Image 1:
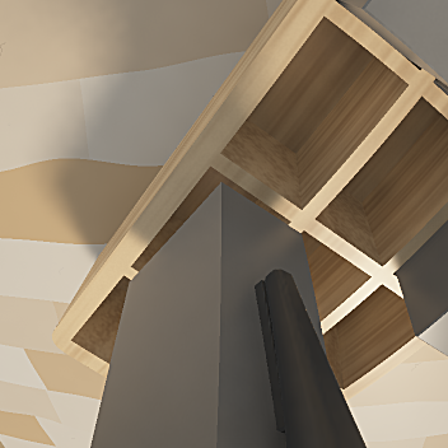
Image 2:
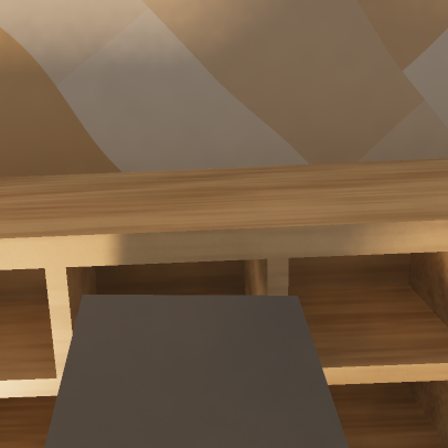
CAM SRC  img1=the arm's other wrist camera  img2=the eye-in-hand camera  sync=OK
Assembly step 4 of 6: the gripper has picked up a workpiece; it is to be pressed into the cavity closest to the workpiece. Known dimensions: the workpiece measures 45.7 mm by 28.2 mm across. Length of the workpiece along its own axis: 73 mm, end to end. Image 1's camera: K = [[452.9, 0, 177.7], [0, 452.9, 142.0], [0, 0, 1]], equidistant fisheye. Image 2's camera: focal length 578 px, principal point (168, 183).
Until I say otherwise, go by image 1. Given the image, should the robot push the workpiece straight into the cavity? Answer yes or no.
No. Swing the workpiece's tail end 7 degrees left and 4 degrees to the near side, pivoting on its tip. Twist it 3 degrees counterclockwise, as seen from its tail end. Shift the workpiece 2.5 mm left and 3.7 mm to the far side. Then slide it straight in.
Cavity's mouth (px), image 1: (206, 246)
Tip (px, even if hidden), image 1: (211, 259)
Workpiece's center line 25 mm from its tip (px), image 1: (208, 325)
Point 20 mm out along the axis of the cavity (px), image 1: (195, 286)
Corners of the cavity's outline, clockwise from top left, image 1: (210, 166), (291, 221), (202, 311), (130, 266)
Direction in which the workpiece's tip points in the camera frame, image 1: [0.08, -0.45, 0.89]
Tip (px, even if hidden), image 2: (189, 346)
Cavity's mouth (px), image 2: (169, 320)
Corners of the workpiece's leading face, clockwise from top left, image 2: (85, 295), (295, 296), (284, 393), (92, 392)
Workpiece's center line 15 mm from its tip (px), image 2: (190, 396)
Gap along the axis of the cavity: 10.8 mm
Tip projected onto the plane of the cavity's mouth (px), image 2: (187, 322)
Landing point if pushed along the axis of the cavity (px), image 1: (216, 239)
